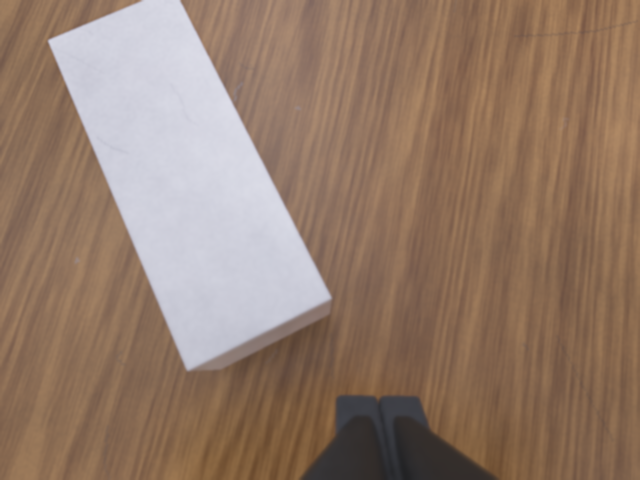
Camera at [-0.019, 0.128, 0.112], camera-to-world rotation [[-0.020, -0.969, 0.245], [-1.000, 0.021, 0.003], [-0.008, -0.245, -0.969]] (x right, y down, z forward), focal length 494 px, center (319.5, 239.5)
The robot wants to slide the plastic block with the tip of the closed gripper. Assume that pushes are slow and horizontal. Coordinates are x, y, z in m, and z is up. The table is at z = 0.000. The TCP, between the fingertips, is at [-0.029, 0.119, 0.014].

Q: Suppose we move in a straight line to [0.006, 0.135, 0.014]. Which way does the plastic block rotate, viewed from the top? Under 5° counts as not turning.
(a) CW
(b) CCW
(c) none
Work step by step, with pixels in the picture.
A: The push goes from [377, 418] to [290, 236].
In the picture, it goes mostly up.
The center of mass is at [197, 185].
The push's line passes right of the center of mass.
Pushing up, right of the center of mass, turns it counterclockwise.
Answer: b
